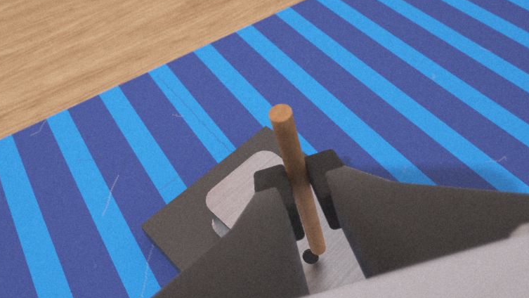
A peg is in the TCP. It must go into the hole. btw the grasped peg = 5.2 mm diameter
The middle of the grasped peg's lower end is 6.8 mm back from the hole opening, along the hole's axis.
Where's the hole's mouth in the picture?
(310, 256)
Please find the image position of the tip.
(318, 247)
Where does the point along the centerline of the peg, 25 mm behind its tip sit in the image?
(307, 211)
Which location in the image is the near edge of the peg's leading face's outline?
(317, 255)
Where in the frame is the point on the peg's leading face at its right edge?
(325, 248)
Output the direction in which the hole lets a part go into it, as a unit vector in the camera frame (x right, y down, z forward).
[0.08, 0.67, 0.74]
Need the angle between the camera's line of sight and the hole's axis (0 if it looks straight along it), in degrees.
25
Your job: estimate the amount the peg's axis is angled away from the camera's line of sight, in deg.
25
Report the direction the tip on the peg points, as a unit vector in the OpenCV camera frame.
[0.24, 0.64, 0.73]
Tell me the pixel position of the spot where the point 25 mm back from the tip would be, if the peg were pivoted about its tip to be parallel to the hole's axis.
(321, 208)
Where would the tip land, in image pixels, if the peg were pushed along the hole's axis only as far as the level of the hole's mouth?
(317, 256)
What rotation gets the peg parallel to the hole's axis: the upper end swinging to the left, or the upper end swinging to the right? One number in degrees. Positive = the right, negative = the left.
9
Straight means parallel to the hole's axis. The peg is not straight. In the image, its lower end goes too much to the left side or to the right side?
right
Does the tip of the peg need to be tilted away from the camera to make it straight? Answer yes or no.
no
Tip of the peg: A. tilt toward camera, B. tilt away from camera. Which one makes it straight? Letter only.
A
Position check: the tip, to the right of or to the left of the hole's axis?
Right
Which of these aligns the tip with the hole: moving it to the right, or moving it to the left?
Left
